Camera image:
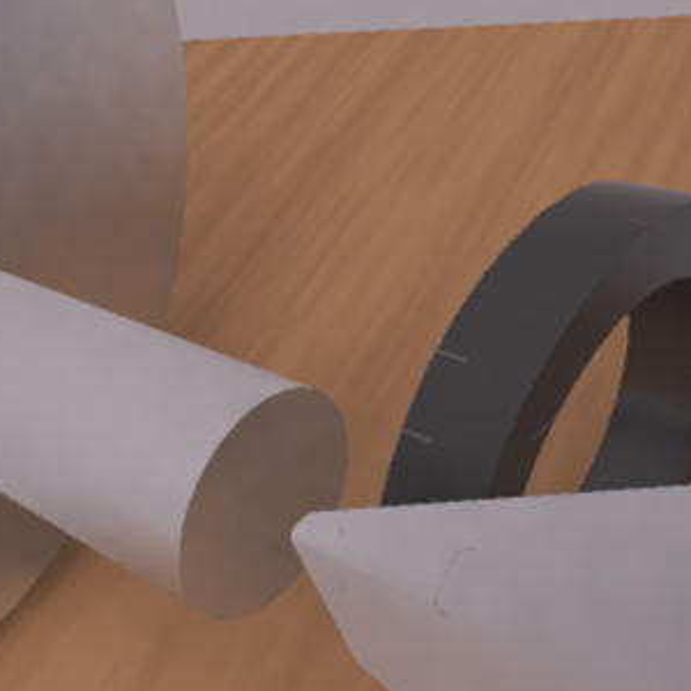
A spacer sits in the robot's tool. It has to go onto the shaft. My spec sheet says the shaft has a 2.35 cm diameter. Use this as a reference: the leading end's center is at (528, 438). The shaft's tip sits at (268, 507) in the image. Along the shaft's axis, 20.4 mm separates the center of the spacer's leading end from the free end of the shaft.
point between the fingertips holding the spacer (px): (499, 431)
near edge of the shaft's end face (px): (196, 484)
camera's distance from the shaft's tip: 10.3 cm
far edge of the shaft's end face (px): (329, 527)
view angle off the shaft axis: 57 degrees
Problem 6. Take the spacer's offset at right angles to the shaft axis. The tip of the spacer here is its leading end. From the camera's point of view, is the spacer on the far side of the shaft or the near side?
The near side
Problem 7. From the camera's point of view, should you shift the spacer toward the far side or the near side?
The far side
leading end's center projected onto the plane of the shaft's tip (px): (314, 363)
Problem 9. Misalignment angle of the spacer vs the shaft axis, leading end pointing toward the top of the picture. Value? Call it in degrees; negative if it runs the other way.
0
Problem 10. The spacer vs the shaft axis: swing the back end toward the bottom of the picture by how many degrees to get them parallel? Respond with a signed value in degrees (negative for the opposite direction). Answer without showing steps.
0
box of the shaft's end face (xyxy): [179, 387, 348, 620]
